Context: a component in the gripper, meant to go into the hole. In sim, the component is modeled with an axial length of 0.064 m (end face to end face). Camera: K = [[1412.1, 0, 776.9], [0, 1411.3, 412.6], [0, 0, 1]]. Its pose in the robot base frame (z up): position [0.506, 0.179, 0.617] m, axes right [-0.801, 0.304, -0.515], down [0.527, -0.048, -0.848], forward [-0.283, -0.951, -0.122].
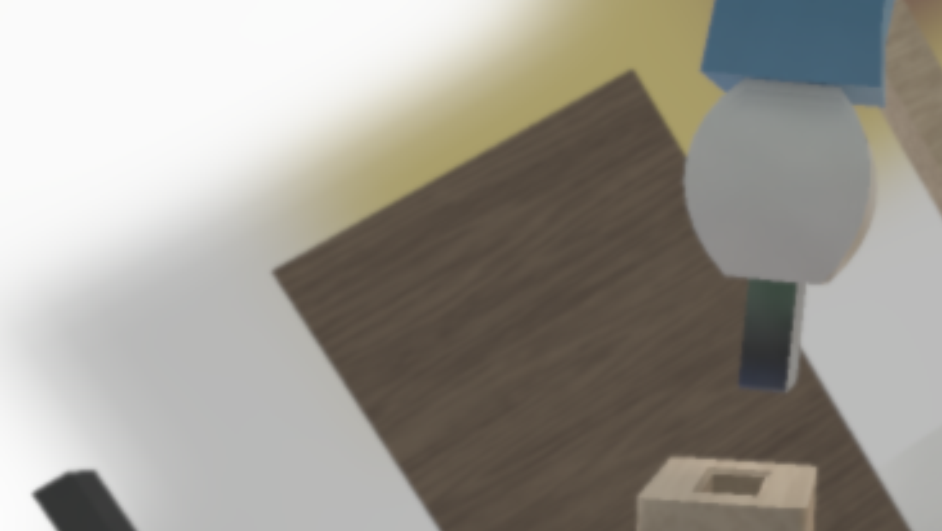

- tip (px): (768, 385)
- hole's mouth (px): (733, 480)
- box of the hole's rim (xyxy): [698, 468, 765, 494]
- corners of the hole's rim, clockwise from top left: (713, 468), (765, 471), (755, 494), (698, 490)
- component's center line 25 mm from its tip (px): (803, 33)
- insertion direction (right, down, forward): [-0.05, 0.99, 0.14]
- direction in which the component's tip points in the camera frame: [-0.10, 0.99, 0.12]
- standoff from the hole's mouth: 7.0 mm
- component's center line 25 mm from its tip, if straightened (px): (786, 31)
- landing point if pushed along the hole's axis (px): (763, 481)
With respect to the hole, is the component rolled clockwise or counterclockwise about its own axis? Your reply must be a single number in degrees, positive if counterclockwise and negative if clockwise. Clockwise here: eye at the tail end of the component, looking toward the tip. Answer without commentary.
-2
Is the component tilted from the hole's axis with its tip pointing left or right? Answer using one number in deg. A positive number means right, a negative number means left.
-3
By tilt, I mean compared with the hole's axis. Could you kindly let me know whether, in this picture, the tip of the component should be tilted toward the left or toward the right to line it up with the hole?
The tip should be tilted toward the right.
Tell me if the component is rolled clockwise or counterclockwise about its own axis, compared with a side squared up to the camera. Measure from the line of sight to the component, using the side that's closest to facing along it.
clockwise
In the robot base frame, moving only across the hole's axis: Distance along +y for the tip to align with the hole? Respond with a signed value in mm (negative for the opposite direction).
-0.1
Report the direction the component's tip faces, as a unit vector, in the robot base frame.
[0.57, -0.19, -0.80]
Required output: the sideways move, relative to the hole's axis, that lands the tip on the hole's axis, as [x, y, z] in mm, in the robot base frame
[1.9, -0.1, 1.2]
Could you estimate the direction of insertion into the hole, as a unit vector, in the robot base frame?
[0.52, -0.20, -0.83]
